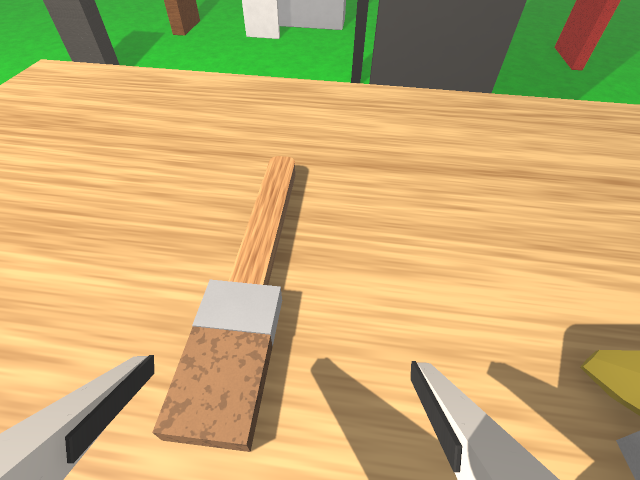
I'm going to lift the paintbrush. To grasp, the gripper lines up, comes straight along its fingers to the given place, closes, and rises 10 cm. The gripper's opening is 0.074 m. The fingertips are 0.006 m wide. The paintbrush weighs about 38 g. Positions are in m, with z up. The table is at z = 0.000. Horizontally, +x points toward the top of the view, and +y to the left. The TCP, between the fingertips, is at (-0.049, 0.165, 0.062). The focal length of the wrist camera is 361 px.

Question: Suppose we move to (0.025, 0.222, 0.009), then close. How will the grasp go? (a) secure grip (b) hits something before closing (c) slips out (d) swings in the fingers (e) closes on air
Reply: b

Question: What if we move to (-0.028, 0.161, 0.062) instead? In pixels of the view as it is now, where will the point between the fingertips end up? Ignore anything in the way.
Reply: (299, 305)

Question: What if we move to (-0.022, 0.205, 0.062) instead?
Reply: (171, 287)

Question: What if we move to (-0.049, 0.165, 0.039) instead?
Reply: (286, 394)

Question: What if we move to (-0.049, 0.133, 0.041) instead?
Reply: (383, 393)

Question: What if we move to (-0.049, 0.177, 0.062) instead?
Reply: (241, 366)

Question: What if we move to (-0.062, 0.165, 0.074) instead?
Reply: (275, 398)

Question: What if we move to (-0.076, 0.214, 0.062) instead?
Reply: (69, 478)
